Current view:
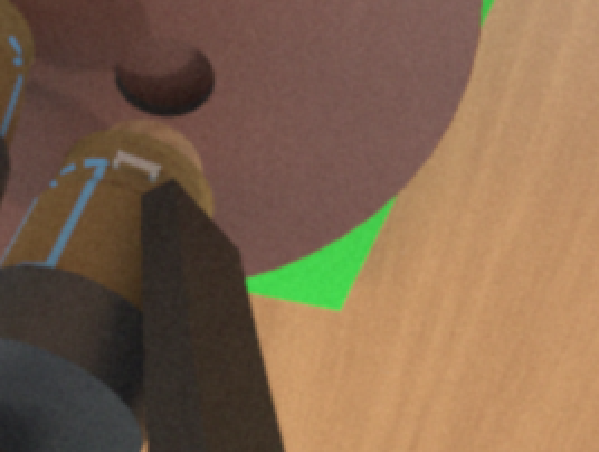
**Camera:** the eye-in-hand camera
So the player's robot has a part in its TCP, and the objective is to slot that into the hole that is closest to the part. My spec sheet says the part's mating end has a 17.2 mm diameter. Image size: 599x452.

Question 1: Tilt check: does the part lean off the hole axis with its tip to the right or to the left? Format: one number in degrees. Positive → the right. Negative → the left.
+11.1

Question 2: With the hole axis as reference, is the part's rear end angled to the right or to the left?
left

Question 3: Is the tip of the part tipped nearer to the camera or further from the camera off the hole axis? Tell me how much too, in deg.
nearer, 1.9°

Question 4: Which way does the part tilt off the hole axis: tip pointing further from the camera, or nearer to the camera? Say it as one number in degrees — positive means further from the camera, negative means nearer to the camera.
-1.9

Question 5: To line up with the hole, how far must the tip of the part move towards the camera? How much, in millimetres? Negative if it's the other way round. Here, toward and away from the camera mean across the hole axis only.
0
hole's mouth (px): (164,78)
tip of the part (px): (151,159)
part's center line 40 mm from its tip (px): (58,359)
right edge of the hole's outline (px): (214,86)
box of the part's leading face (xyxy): [102, 119, 200, 197]
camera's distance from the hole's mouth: 17.1 cm
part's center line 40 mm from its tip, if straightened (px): (116,368)
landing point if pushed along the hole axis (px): (164,78)
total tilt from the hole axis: 11.2°
